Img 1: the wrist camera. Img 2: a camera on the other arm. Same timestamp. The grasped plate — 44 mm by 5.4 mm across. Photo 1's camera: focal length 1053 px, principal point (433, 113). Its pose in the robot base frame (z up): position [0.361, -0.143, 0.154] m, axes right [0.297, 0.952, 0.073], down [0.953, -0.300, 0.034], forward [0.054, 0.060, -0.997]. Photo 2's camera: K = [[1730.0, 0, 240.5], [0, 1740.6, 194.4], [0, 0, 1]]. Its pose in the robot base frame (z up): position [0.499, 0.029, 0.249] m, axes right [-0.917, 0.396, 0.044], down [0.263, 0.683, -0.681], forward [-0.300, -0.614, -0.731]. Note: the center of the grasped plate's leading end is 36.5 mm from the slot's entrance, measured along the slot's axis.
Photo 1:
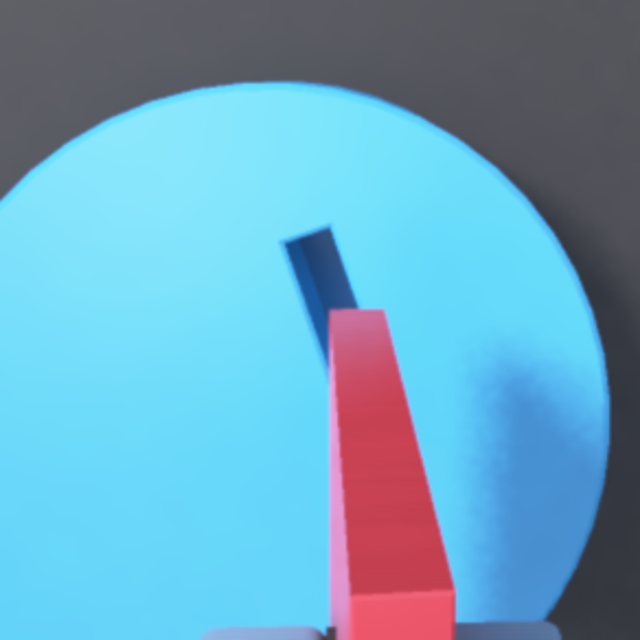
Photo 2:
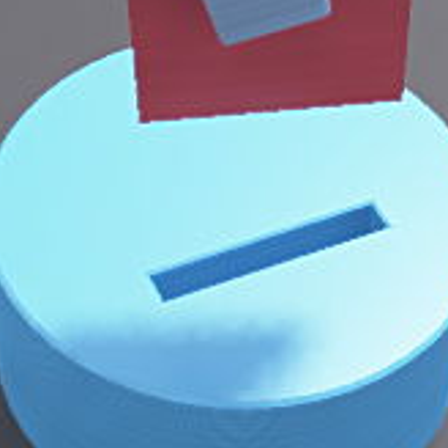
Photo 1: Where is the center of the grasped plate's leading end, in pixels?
(356, 522)
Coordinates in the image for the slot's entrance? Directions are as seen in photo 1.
(362, 392)
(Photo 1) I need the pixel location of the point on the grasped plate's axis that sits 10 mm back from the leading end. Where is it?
(361, 575)
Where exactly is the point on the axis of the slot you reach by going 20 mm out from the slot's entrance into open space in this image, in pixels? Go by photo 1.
(363, 443)
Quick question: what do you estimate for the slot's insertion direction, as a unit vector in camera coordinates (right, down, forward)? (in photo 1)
[-0.07, -0.03, 1.00]
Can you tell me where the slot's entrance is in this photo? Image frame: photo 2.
(270, 249)
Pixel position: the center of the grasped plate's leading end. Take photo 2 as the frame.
(269, 101)
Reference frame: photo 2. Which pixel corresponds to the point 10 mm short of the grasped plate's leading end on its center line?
(269, 59)
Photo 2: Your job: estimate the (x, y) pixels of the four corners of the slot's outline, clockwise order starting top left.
(148, 274), (372, 201), (388, 226), (163, 300)
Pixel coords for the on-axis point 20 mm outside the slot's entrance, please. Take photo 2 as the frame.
(277, 173)
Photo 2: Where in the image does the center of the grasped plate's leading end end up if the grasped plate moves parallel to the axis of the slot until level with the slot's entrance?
(258, 247)
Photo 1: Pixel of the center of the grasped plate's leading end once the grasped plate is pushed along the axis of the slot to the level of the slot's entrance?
(356, 408)
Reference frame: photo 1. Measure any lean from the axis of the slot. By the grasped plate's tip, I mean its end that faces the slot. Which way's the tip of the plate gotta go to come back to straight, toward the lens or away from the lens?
Away
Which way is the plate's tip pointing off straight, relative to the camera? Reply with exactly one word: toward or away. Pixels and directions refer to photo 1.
toward
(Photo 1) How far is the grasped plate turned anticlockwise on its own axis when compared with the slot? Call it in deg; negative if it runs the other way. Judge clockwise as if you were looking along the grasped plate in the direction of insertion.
-19
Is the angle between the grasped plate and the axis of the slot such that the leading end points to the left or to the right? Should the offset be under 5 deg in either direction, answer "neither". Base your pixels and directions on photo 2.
neither
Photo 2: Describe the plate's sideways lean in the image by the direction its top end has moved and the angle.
Left, 3°
